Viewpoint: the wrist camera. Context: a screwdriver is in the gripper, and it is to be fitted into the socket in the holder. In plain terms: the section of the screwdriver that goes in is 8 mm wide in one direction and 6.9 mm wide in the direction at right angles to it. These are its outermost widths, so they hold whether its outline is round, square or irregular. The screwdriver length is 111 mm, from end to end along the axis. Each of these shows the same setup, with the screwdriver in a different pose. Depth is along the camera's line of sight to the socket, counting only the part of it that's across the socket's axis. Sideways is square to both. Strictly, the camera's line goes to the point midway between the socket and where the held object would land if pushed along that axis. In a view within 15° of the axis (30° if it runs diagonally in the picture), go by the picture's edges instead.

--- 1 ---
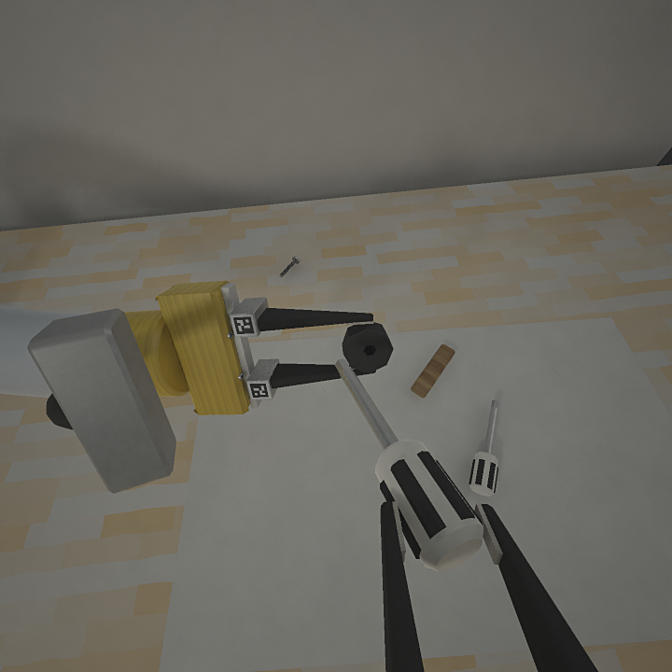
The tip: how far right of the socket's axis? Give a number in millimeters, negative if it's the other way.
-20

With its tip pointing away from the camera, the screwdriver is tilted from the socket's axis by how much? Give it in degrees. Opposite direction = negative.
-10.4

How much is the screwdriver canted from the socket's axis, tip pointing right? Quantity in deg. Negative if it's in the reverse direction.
-16.5

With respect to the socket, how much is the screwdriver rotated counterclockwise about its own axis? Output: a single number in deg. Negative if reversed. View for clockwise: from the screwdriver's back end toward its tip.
-6.6

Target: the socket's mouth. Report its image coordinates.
(370, 351)

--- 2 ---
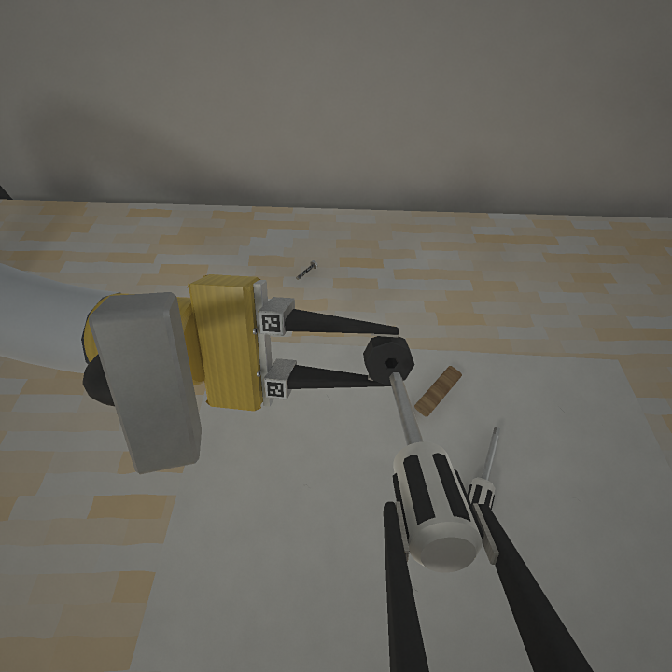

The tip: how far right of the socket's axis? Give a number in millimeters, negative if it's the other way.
0

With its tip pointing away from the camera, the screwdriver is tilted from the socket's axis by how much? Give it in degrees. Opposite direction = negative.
0.0

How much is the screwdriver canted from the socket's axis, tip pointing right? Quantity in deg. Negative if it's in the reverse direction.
0.0

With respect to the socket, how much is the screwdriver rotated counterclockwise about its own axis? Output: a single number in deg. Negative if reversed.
0.0

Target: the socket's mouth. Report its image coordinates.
(391, 364)

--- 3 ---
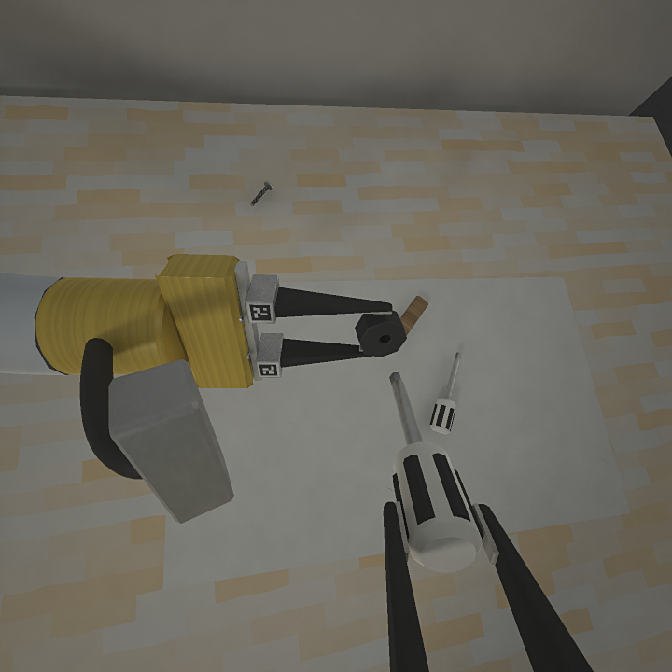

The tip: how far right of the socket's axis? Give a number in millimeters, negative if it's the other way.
-3

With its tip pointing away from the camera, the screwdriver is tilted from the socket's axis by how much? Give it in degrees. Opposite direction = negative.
+20.1

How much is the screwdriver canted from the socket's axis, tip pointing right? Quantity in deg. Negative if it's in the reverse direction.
+2.2

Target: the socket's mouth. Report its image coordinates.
(385, 340)

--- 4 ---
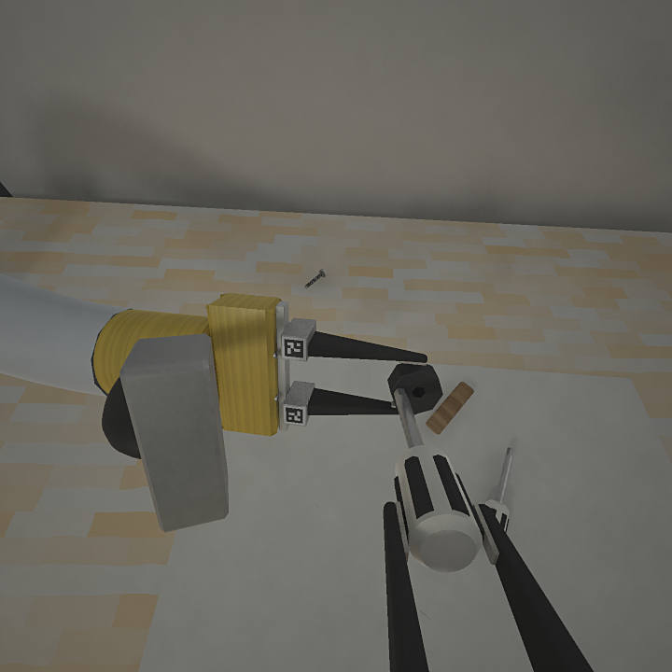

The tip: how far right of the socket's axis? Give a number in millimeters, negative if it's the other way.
-12

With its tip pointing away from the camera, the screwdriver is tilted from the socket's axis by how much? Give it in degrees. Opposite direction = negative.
+7.2

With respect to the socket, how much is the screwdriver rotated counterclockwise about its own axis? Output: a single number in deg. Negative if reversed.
+1.4

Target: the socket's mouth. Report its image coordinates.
(419, 393)

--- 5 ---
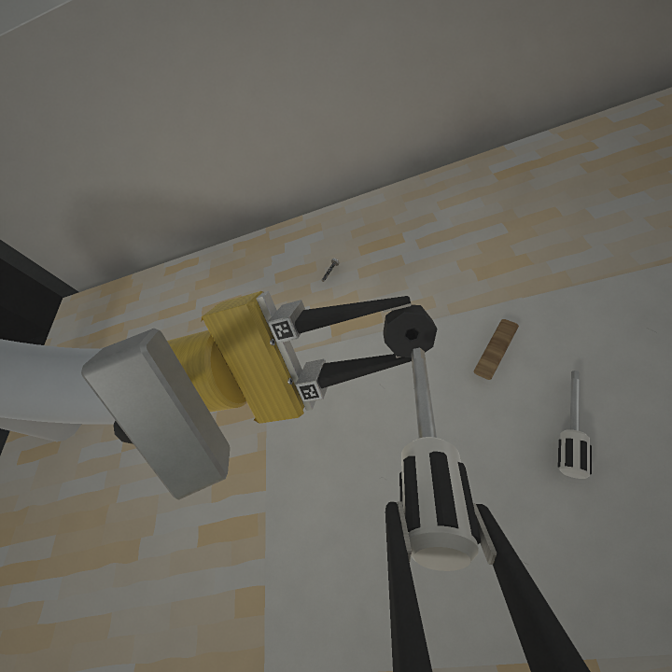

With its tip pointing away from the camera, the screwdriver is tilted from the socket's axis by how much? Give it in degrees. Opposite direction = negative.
-8.0

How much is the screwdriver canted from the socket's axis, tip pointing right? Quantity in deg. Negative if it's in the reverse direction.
+7.7

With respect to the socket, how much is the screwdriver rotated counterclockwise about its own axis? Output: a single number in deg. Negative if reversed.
+0.5

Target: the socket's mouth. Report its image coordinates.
(412, 335)

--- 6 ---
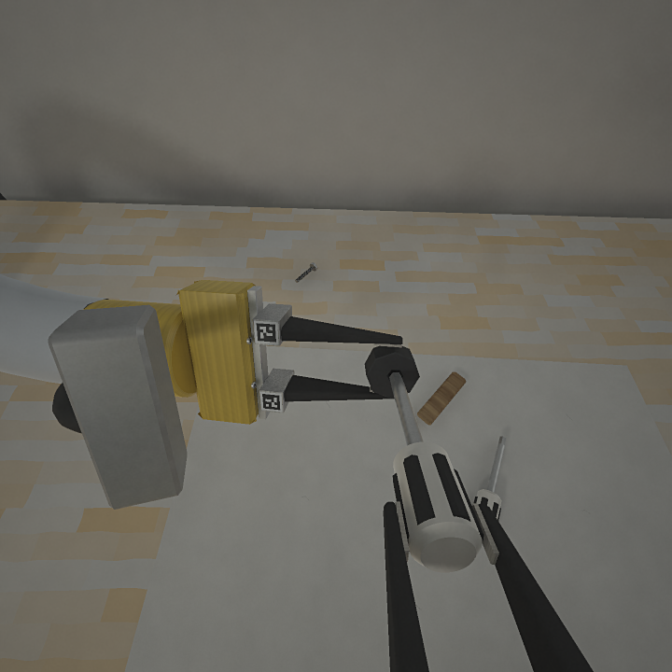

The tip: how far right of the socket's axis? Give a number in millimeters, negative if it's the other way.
0

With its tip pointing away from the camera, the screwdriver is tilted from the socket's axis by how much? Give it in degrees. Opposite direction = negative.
-0.1

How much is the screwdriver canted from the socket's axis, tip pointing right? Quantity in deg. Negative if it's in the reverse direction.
0.0

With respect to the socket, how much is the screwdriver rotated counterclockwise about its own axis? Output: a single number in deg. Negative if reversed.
0.0

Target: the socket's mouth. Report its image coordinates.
(395, 375)

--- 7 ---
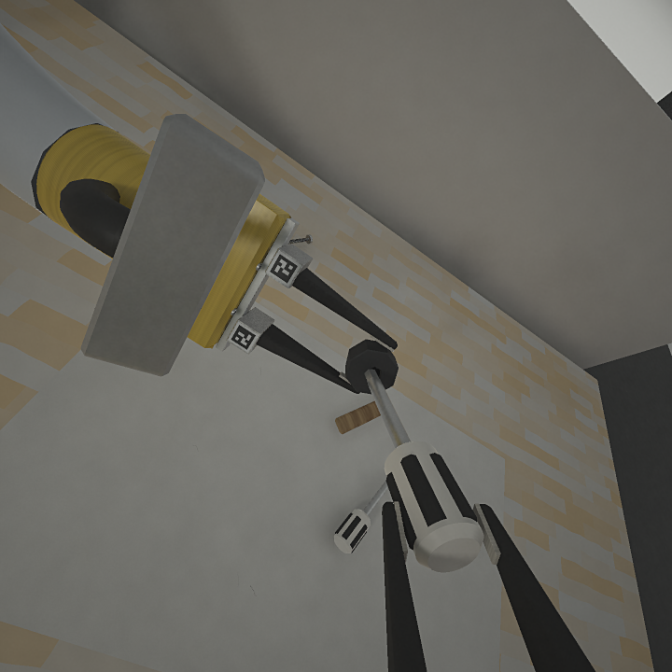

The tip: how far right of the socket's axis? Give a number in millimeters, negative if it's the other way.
-2

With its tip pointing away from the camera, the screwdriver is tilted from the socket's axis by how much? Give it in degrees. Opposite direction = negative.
-3.7

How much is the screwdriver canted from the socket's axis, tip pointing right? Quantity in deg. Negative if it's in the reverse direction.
-8.9

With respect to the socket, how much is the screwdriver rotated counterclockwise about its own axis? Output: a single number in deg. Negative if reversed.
+21.3

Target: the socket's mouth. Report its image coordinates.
(374, 373)

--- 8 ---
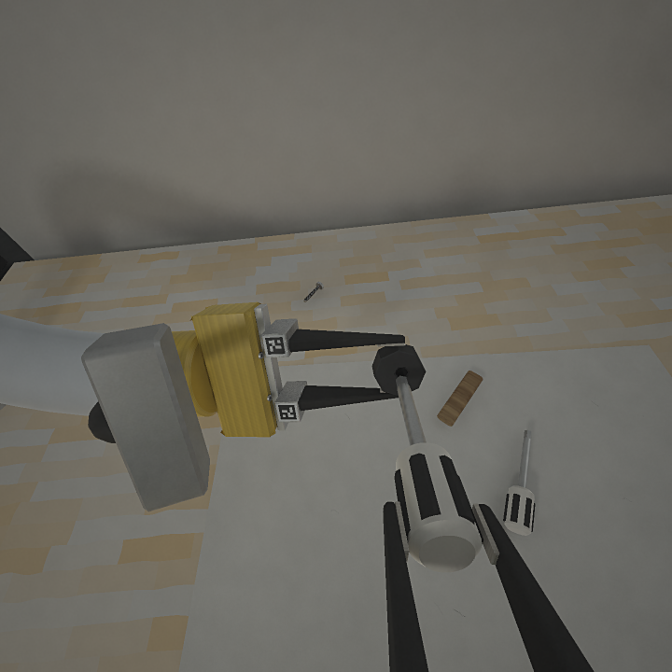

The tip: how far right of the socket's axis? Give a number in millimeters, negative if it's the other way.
-2

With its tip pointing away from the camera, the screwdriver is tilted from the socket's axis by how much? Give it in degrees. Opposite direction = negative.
-1.0

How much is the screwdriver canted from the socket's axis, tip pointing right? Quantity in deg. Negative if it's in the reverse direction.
+2.5

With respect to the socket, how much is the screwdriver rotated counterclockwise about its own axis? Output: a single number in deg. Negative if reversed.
-17.3

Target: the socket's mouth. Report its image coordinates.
(401, 373)
